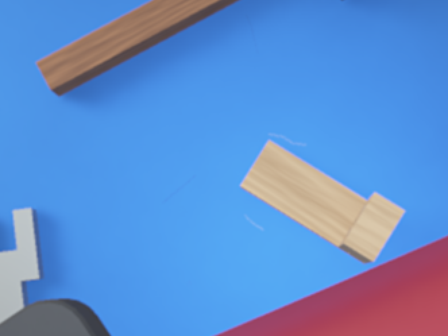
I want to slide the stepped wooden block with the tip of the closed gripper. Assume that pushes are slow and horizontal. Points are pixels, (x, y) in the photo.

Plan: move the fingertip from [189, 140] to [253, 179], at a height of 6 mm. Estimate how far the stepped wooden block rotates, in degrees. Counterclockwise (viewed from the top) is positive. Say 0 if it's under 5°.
0
